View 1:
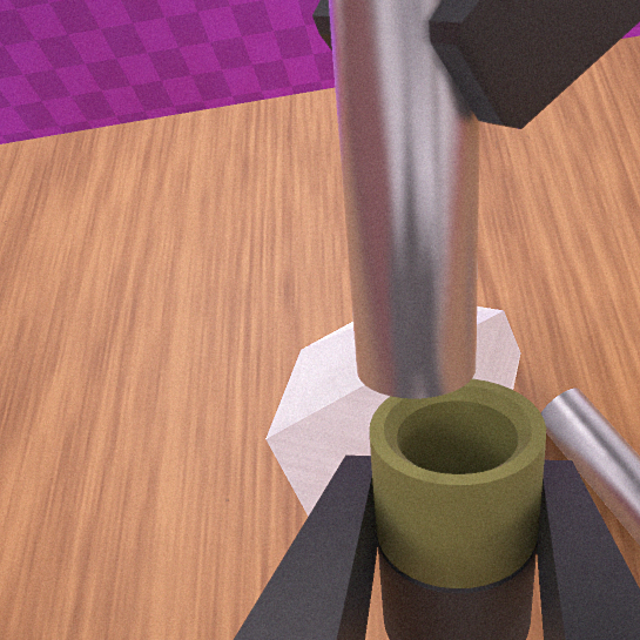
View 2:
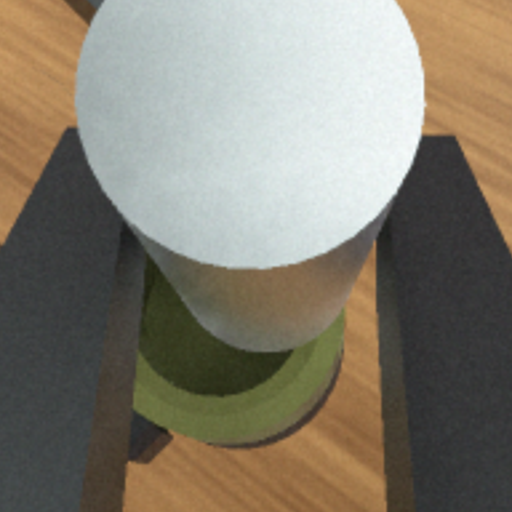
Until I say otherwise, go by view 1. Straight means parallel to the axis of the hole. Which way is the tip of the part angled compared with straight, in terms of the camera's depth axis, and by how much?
Toward the camera, 3°
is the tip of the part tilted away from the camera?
no
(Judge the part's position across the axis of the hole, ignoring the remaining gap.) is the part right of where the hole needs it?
no
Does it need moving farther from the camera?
No.
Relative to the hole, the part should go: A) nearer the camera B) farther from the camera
A
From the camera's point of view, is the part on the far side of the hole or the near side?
The far side
